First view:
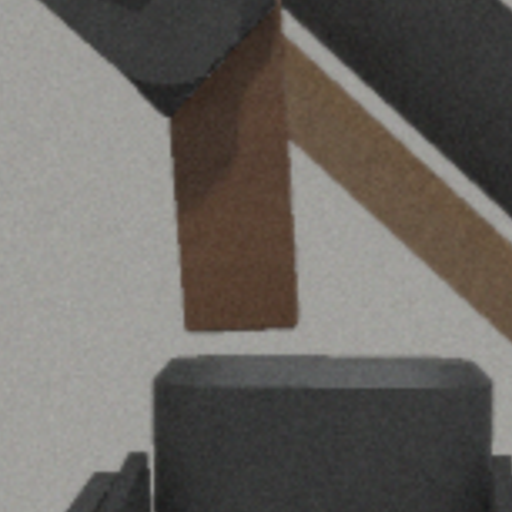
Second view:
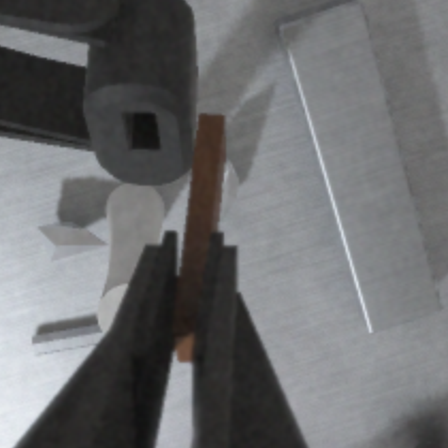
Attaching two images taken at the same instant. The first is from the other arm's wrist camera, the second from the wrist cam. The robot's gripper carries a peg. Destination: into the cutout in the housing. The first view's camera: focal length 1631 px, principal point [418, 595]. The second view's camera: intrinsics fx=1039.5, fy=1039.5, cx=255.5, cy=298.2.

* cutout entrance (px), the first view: [277, 358]
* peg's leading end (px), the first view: [243, 329]
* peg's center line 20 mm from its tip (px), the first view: [228, 112]
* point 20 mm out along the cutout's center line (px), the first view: [275, 127]
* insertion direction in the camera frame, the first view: [-0.01, 0.98, 0.21]
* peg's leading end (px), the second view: [213, 132]
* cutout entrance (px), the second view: [143, 133]
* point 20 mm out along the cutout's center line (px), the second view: [135, 252]
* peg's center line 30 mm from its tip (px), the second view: [191, 316]
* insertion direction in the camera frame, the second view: [0.02, -0.93, 0.36]
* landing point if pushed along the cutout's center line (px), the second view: [213, 120]
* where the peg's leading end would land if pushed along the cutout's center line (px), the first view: [243, 351]

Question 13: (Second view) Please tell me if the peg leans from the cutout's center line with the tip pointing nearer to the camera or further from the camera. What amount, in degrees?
further, 2.4°

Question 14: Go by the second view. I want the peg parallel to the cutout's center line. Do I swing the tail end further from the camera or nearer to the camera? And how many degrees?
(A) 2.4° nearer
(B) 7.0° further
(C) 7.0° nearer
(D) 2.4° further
D

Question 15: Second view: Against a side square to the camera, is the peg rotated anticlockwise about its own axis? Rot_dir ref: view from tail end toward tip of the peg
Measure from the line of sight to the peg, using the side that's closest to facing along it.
yes

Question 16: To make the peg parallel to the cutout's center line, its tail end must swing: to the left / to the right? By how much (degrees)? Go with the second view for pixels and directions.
right, 4.1°

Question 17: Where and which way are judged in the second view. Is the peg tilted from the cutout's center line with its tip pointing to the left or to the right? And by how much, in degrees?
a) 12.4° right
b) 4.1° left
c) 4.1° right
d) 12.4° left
c

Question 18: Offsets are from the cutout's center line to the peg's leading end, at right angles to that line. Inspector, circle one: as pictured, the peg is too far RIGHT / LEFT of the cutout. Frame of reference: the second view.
Right

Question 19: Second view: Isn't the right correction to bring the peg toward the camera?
No
